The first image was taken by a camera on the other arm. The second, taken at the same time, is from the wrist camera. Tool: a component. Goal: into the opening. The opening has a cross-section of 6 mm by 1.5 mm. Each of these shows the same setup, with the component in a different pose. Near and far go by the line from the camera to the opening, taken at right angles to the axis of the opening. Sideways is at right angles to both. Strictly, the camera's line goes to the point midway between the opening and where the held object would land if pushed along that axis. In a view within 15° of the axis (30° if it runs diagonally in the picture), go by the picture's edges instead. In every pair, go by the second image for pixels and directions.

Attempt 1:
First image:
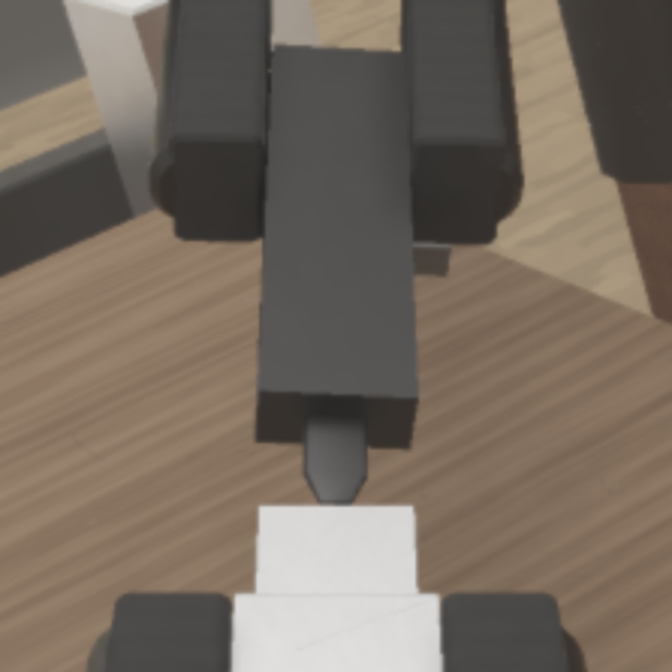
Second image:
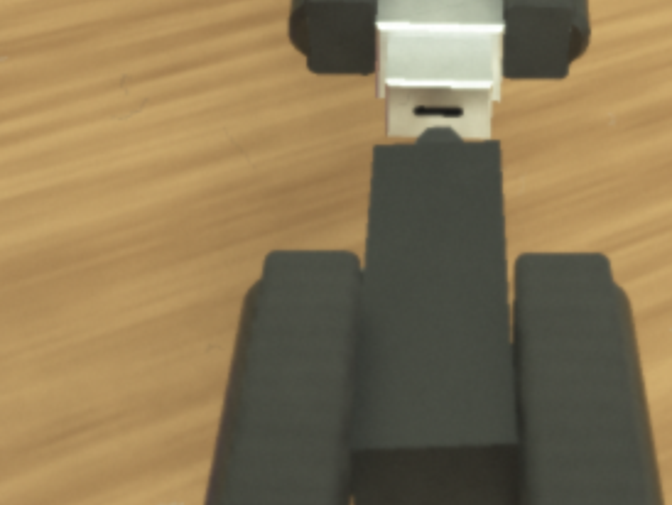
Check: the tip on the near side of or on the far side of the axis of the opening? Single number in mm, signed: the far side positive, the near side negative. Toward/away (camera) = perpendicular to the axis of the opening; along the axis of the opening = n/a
0

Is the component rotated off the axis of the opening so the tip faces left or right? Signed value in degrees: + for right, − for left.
0

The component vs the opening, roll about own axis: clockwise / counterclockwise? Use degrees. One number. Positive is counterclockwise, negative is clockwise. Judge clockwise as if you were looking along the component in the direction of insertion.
4

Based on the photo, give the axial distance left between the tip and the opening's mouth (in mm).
3

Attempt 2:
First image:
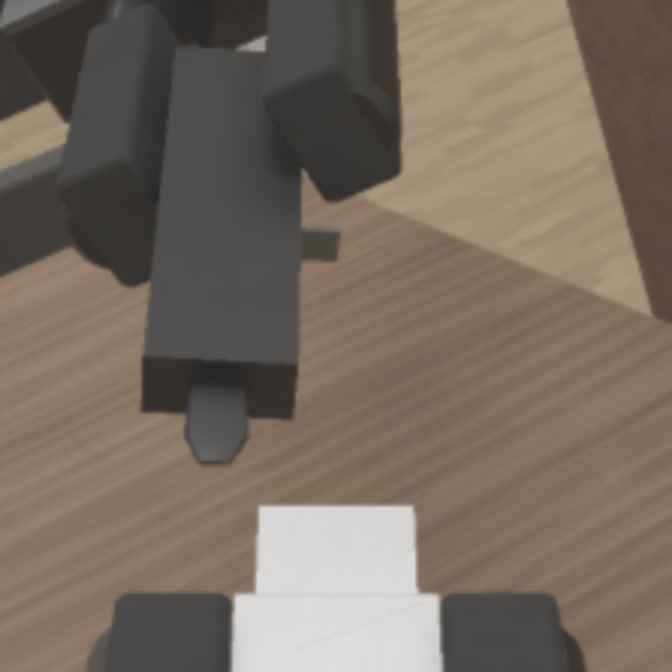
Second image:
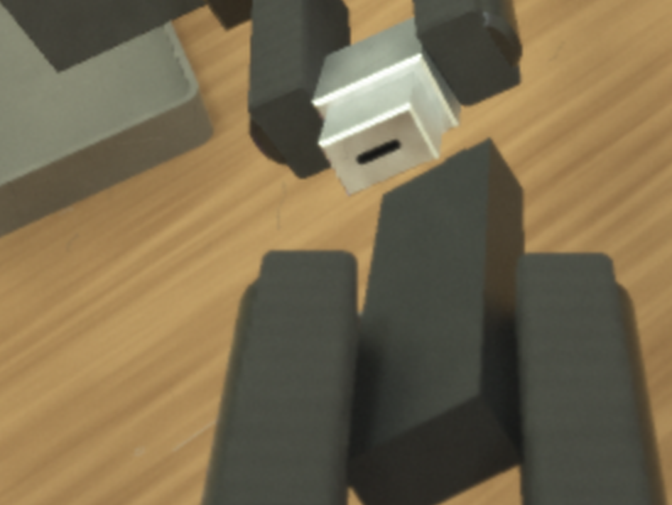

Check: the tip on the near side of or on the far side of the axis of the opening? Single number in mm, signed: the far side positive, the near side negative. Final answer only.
-5

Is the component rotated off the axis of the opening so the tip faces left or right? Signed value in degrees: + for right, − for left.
0

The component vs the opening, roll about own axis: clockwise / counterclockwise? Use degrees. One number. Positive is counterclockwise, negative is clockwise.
5

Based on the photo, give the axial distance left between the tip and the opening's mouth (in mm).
8

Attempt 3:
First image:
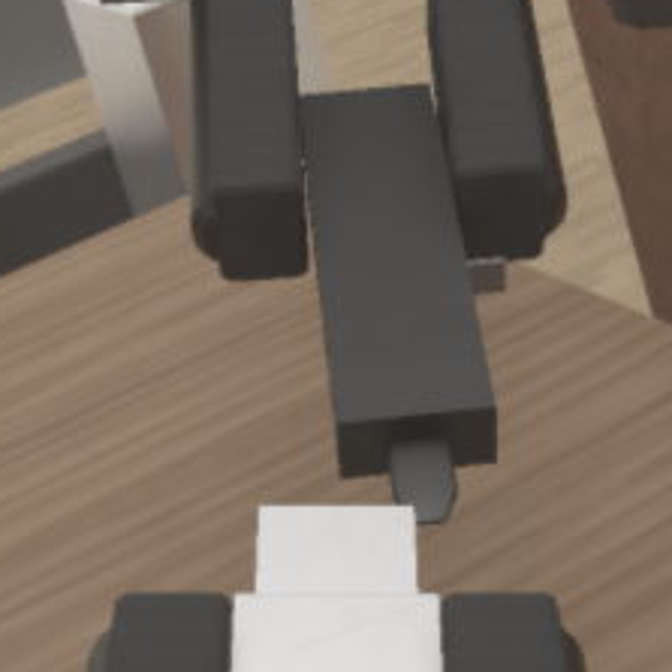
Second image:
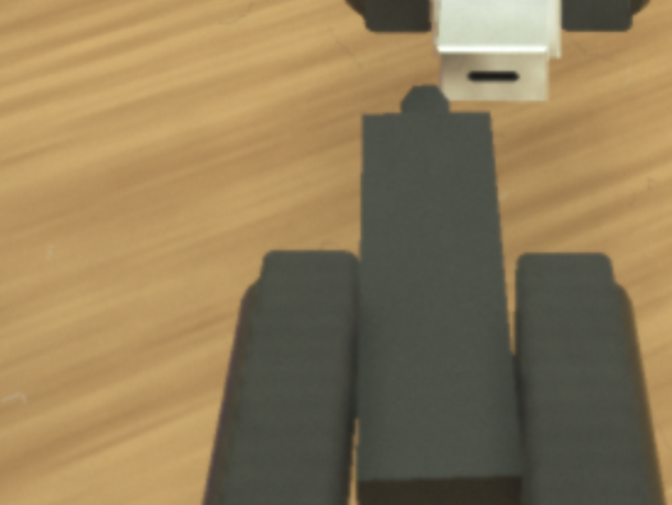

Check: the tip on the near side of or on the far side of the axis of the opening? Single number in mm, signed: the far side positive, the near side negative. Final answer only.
1

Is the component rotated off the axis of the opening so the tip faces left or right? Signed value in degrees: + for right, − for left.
-5

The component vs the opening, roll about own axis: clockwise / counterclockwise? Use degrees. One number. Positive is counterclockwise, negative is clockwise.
-3

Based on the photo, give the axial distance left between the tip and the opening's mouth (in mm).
1

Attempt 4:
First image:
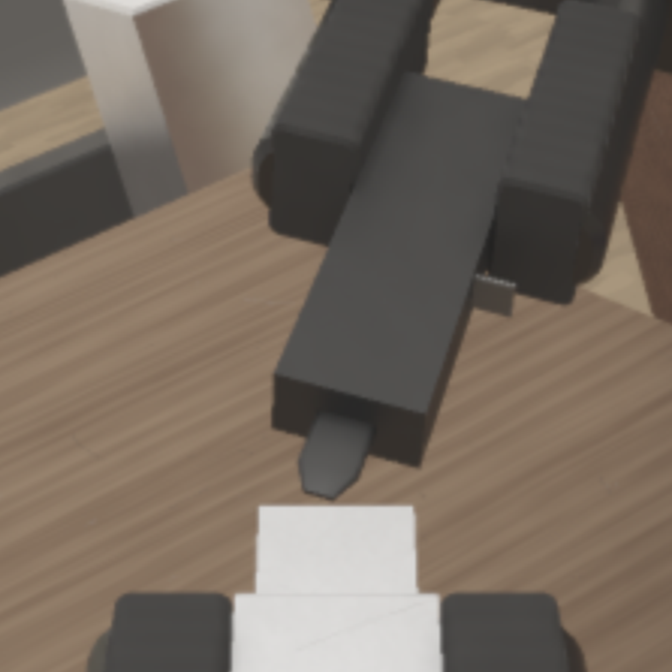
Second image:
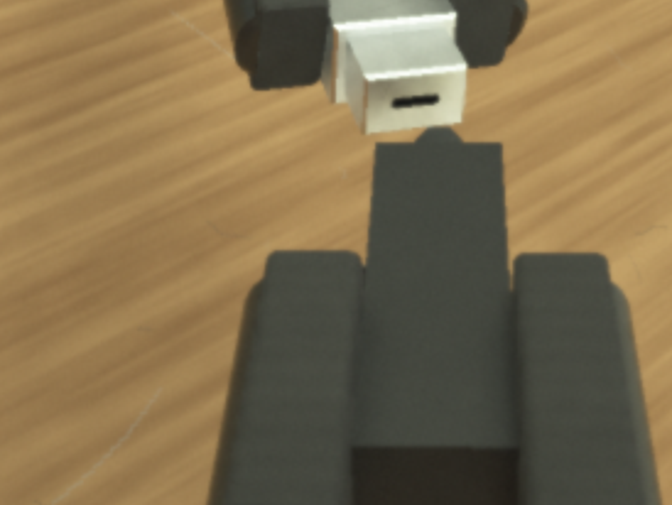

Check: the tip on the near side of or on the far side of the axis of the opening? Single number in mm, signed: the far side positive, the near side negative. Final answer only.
1

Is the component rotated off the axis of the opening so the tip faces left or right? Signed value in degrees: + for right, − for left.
15

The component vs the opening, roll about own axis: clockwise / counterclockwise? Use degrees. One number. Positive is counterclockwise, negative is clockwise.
3

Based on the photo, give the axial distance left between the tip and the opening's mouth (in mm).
5
